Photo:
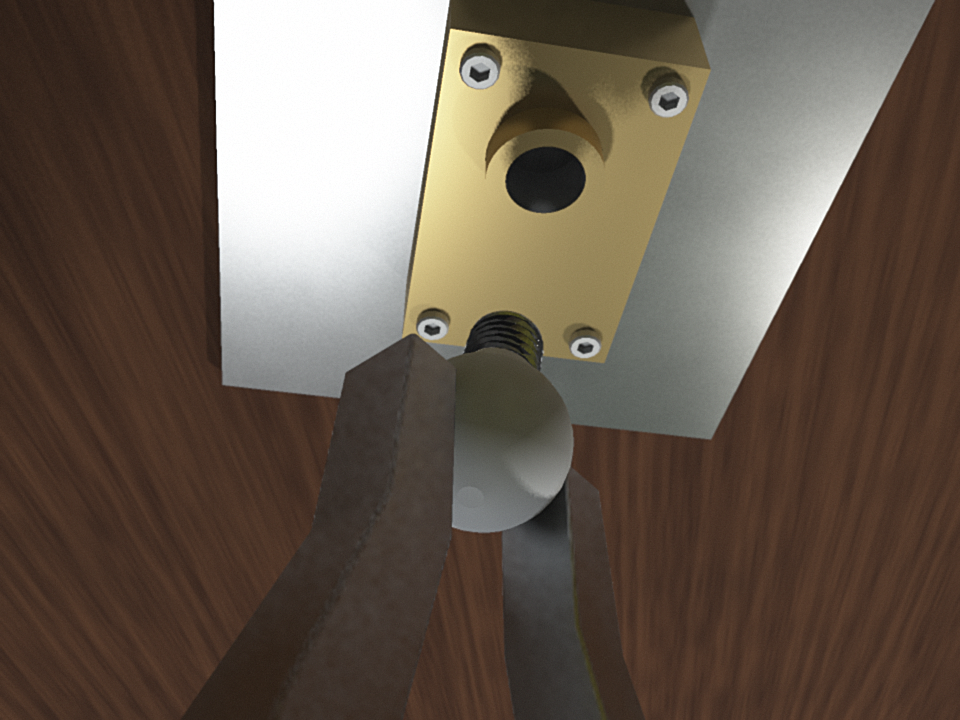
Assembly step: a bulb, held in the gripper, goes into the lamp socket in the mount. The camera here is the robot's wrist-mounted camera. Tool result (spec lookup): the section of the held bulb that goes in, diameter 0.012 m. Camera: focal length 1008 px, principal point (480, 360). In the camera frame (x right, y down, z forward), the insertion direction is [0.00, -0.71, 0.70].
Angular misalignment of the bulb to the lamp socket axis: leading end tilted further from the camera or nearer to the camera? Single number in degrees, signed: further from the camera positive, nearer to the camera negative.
15

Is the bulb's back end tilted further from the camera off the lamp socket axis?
no

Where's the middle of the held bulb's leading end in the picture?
(506, 342)

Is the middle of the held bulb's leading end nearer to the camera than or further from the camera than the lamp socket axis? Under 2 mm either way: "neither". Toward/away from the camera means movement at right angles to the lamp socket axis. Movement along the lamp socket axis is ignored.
further

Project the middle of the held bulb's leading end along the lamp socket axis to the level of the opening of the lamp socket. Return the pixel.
(503, 231)

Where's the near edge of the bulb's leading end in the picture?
(505, 309)

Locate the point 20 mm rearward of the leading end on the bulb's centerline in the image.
(489, 414)

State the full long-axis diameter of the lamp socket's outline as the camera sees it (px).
81

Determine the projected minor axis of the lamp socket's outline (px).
66

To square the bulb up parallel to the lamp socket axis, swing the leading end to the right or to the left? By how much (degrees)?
7° left

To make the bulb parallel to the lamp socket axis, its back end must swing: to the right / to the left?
right

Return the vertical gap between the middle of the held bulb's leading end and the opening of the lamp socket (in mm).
27.7

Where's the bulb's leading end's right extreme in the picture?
(543, 342)

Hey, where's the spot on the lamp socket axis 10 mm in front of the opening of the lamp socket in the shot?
(548, 217)

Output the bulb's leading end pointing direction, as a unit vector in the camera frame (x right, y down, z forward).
[0.14, -0.51, 0.85]

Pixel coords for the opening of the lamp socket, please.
(545, 180)
